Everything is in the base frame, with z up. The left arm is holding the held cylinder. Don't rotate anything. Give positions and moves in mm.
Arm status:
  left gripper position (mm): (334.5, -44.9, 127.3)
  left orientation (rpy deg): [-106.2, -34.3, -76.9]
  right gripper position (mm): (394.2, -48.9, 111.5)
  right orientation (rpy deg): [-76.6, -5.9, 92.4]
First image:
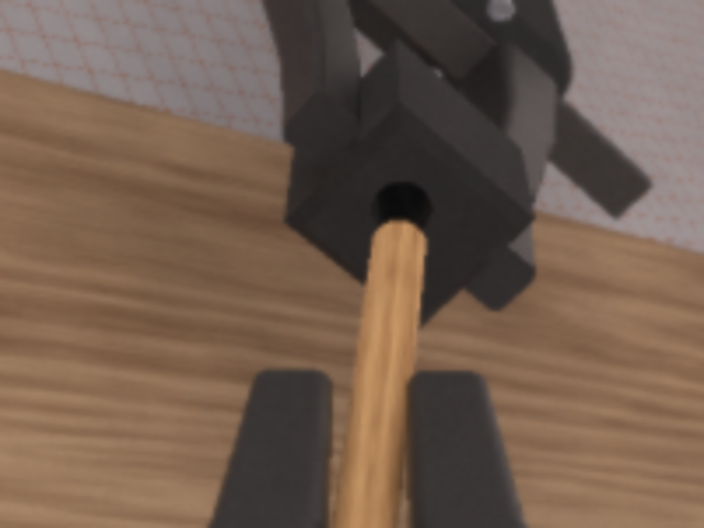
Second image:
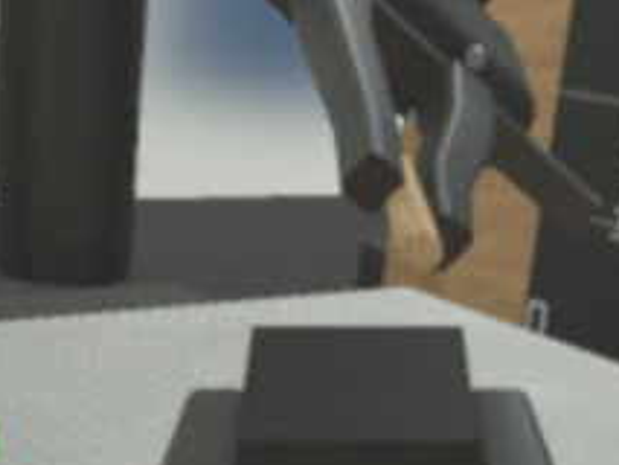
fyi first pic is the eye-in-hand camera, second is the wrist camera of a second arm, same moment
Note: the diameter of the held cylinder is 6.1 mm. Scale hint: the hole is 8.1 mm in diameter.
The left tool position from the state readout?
(334.5, -44.9, 127.3)

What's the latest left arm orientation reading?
[-106.2, -34.3, -76.9]

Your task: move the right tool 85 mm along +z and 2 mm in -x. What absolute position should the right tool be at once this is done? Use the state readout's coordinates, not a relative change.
(392.2, -48.9, 196.5)
